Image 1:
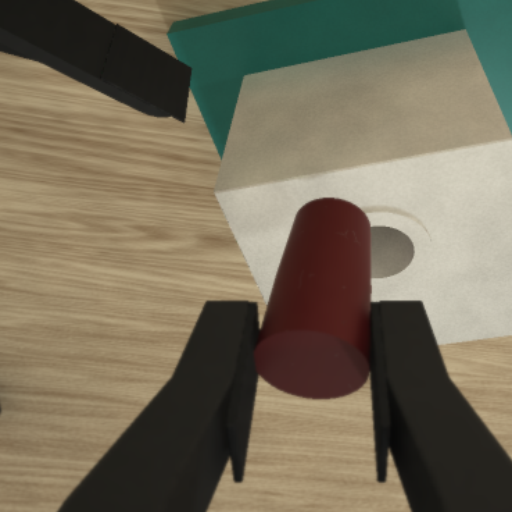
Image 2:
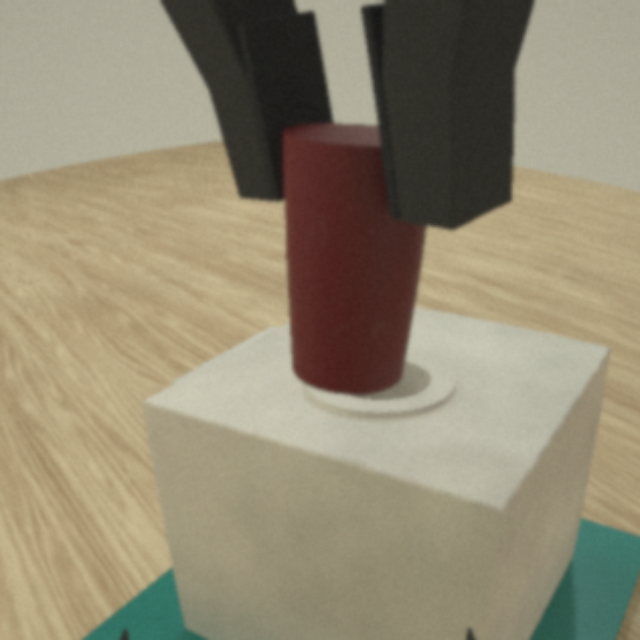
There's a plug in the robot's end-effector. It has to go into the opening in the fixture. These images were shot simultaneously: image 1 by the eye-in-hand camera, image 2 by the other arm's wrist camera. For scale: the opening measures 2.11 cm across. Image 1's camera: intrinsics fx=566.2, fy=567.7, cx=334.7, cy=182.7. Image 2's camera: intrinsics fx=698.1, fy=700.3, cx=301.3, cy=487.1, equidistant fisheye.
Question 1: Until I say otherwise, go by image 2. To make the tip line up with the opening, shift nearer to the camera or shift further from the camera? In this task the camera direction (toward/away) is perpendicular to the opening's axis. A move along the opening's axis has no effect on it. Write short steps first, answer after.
Image 2: tip at (347, 367), opening at (380, 377)
Image 1: tip at (332, 227), opening at (377, 253)
Let g be the gap along the axis, d the offset away from image 2's camera, and s the offset to the right in image 2
s ≈ -5.9 mm
In image 2 it looks 1.7 mm out along the axis: 0.91 g + 0.41 d + 0.01 s = 1.7
In image 1 it looks -10.3 mm across the axis (right is positive): 0.6 d - 0.8 s = -10.3
Solving: g = 13.2 mm, d = -25.0 mm
Answer: Further
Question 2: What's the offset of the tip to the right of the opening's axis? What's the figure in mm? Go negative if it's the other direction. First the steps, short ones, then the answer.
Tip at (347, 367), opening at (380, 377)
Gap along the axis ≈ 13.1 mm
Pushed straight in, it lands at (349, 436)
Its miss has a component of 31.2 px to the left
Scale that way ≈ 5.27 px/mm
Offset = 31.2 / 5.27 = 5.9 mm
Answer: -5.9
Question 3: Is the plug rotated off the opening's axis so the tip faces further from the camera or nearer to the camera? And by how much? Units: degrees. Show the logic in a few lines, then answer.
If it were straight, the plug would be seen about 67° from end-on
It's seen about 63° from end-on
Its back end leans 67 - 63 = 4° nearer to the camera, so its tip points further from the camera
Answer: Further, 4°
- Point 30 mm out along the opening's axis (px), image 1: (384, 342)
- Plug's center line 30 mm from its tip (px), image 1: (316, 329)
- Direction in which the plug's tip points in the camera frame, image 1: [0.10, -0.62, 0.78]
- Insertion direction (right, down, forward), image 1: [0.00, -0.62, 0.78]
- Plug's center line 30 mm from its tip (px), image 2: (357, 189)
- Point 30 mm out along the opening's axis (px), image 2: (379, 234)
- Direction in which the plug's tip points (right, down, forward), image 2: [-0.02, 0.80, 0.61]
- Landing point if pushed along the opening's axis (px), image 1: (332, 192)
